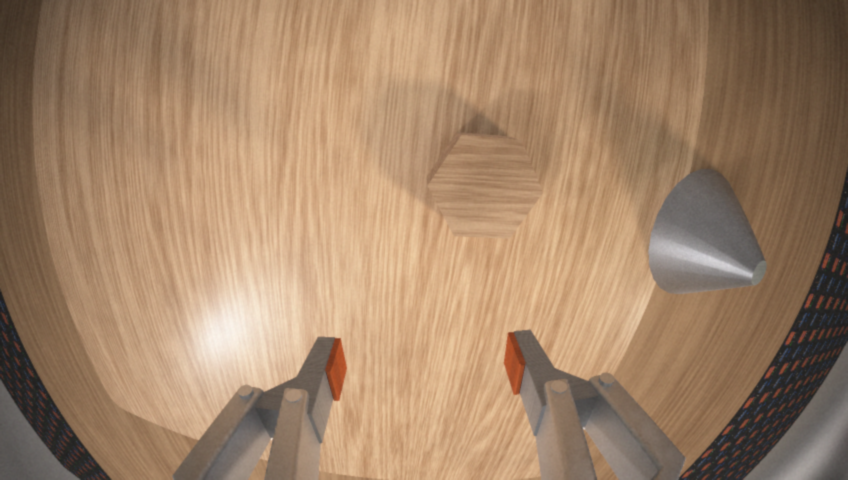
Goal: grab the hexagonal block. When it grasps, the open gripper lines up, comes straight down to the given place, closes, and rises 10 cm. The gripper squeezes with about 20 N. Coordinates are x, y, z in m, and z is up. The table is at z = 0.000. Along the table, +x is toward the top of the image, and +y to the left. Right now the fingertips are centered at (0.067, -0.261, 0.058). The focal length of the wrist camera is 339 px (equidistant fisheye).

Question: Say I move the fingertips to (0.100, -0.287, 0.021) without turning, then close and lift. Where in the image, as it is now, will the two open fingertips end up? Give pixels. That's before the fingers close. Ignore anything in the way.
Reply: (418, 227) and (553, 223)

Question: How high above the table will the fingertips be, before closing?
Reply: 0.021 m

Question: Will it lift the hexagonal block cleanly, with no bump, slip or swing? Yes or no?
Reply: No
